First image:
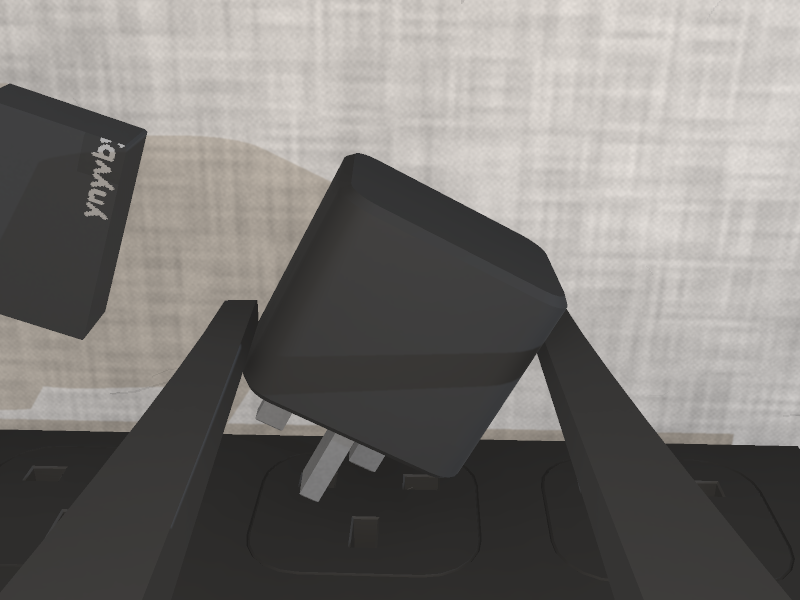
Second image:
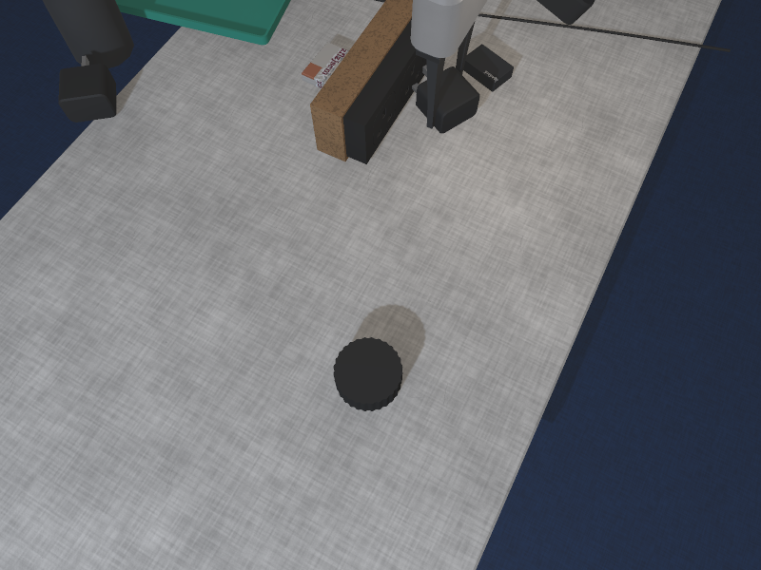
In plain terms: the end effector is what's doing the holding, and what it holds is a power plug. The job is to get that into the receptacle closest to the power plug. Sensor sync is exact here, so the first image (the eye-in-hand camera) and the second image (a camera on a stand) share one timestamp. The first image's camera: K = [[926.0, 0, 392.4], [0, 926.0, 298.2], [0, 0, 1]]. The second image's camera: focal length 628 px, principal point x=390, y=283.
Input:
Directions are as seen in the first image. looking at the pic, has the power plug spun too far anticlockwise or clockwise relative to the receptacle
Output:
anticlockwise
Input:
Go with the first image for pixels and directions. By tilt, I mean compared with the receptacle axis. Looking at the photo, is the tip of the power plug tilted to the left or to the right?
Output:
To the left.
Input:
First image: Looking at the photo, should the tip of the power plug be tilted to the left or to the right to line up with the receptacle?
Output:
To the right.
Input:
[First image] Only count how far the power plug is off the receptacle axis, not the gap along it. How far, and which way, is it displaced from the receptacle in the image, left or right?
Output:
11 mm left
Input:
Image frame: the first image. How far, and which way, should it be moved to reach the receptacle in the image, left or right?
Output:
11 mm right
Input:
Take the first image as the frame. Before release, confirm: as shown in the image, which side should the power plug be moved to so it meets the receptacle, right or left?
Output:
Right
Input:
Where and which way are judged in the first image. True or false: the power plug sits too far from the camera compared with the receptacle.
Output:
True
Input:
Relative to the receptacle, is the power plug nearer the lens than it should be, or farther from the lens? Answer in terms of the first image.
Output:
Farther
